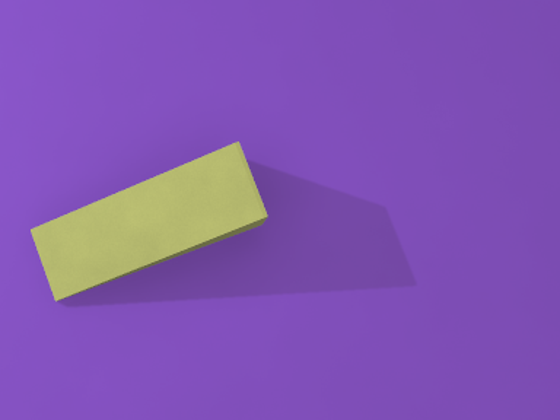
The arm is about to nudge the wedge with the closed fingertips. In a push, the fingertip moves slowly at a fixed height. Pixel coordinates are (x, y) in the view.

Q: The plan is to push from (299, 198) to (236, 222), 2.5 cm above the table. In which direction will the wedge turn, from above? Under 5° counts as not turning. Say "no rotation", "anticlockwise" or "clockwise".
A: clockwise
